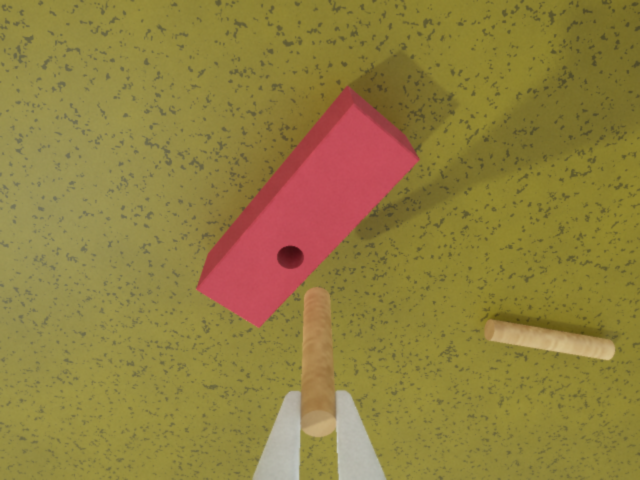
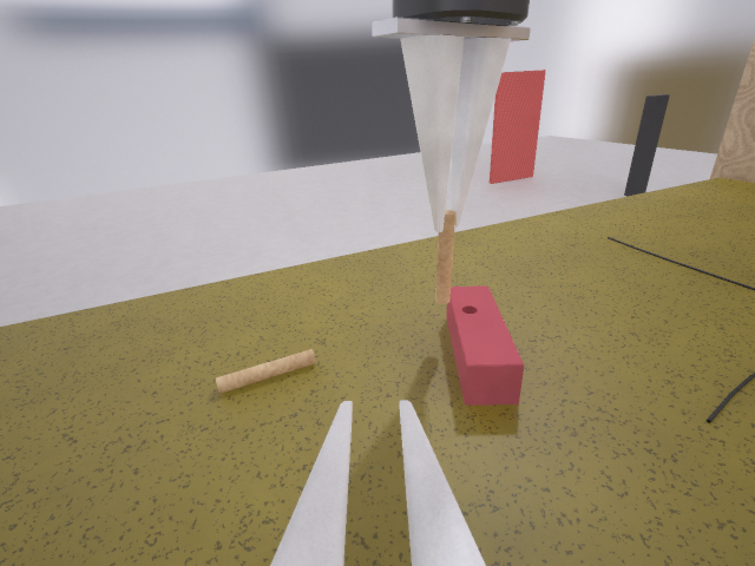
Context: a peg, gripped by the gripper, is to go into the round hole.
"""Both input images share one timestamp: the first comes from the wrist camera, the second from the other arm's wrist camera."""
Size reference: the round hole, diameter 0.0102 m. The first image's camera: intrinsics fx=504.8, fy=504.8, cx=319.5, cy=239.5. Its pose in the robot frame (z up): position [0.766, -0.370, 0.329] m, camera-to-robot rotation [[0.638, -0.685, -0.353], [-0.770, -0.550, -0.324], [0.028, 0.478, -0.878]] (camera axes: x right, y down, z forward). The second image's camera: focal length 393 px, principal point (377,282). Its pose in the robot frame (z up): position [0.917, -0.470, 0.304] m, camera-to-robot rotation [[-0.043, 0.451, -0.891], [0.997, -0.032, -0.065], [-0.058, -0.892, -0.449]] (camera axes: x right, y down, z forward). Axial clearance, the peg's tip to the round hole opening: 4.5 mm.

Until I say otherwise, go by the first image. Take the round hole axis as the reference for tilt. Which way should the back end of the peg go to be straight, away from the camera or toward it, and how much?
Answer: Away from the camera, 2 degrees.

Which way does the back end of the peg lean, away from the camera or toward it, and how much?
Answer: Toward the camera, 2 degrees.

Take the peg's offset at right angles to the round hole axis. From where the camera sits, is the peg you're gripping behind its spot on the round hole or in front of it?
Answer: Behind

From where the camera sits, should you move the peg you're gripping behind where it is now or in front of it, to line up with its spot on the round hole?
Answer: In front

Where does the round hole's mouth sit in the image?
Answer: (290,257)

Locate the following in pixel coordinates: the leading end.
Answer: (317,298)

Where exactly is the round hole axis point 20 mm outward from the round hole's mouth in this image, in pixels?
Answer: (289,287)

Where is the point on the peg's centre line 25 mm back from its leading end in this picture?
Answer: (317,339)

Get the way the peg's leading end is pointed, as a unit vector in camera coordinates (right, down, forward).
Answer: [-0.01, -0.45, 0.89]

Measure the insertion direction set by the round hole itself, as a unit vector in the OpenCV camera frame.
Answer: [-0.03, -0.48, 0.88]

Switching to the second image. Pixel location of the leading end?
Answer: (442,300)

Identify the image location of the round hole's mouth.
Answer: (469,309)

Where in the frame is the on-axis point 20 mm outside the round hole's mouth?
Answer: (471,283)

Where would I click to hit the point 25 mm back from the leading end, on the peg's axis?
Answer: (444,267)

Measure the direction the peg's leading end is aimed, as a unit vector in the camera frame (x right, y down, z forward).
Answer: [0.03, 0.89, 0.46]

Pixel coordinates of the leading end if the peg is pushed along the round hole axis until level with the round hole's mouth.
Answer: (442,306)

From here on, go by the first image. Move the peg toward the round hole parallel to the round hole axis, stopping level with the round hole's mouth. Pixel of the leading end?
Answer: (316,291)

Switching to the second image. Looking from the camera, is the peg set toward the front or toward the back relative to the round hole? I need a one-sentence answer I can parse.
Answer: It is set toward the back.

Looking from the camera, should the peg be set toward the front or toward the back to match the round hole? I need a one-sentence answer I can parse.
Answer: It should be set toward the front.

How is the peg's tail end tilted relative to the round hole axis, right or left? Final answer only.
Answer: right

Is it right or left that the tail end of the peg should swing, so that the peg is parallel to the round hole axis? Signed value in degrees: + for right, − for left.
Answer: -2
